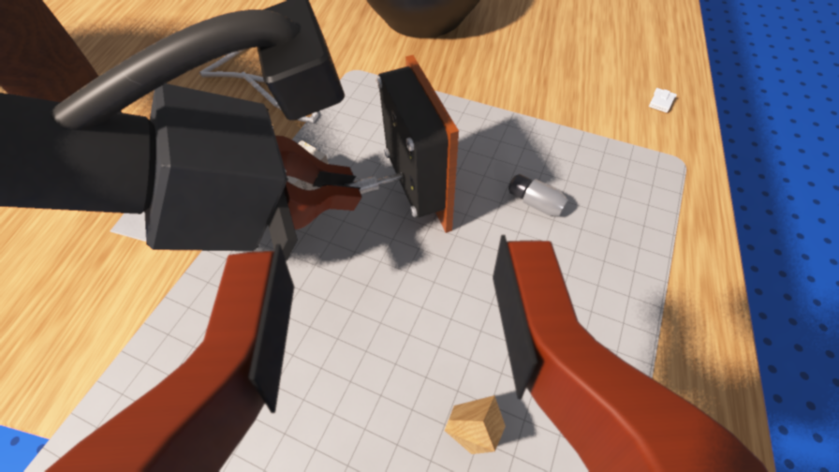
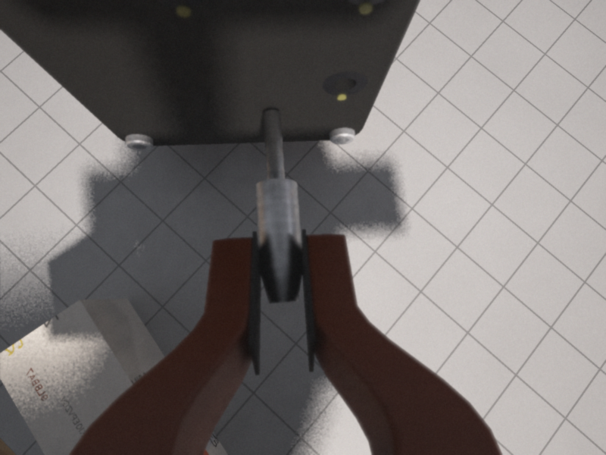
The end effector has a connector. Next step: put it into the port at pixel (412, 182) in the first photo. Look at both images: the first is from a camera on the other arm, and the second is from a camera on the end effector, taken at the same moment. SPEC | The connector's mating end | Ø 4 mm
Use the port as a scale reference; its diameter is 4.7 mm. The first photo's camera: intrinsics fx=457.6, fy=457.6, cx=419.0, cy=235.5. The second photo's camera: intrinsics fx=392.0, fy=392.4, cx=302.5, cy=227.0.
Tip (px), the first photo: (403, 175)
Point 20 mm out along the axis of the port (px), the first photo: (380, 192)
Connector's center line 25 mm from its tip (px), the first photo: (365, 185)
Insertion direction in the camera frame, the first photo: [0.94, -0.31, 0.18]
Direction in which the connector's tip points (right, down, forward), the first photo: [0.93, -0.30, 0.23]
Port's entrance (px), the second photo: (345, 84)
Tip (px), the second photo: (271, 111)
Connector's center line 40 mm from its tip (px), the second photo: (282, 284)
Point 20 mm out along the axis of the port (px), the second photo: (351, 176)
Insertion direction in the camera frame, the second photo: [-0.05, -0.98, 0.17]
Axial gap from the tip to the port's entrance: 0.8 mm
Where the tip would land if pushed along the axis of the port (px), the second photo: (271, 108)
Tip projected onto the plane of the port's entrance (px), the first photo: (404, 174)

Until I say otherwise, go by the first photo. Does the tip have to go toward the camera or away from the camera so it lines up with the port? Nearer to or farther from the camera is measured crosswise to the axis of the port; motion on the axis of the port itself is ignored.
Toward

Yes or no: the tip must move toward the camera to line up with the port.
Yes

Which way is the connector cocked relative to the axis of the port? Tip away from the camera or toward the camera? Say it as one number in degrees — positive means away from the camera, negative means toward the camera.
3

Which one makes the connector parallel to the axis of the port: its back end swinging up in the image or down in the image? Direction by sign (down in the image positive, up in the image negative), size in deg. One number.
1

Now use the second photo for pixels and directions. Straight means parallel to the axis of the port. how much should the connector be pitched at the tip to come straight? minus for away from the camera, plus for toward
+2°

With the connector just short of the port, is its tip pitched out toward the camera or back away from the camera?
Back away from the camera

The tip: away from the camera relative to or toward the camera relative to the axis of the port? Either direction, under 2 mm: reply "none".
Away

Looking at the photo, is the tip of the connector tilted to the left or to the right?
To the left.

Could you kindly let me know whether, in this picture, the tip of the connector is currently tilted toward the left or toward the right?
The tip is tilted toward the left.
